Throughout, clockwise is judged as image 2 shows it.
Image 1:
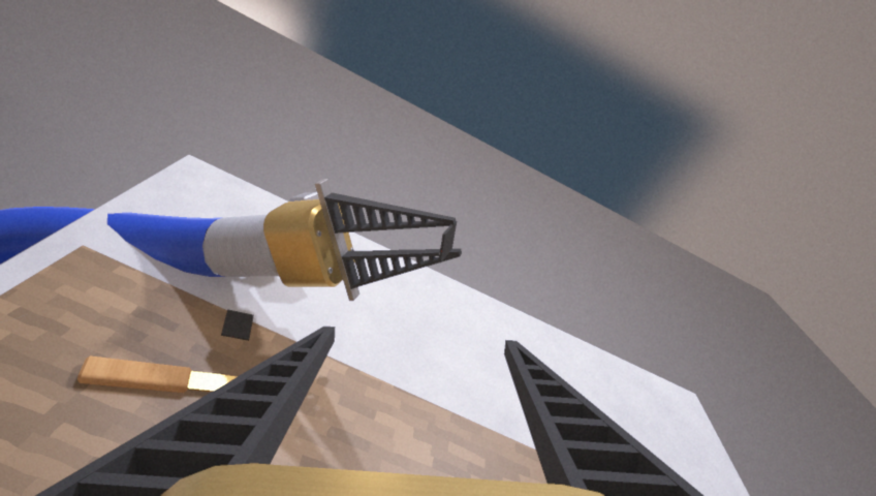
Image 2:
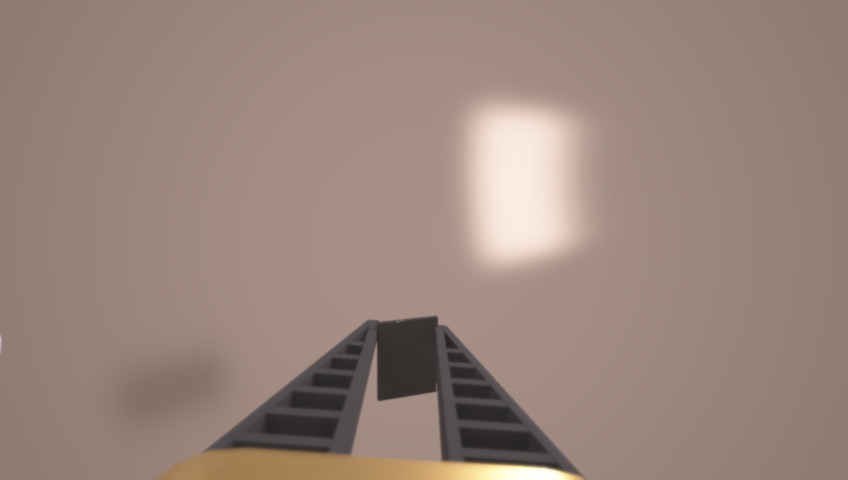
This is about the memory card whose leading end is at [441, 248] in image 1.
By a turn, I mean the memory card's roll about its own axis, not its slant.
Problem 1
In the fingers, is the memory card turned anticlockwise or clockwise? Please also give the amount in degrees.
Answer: 18 degrees anticlockwise
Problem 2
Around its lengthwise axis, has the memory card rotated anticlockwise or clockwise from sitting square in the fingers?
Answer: anticlockwise
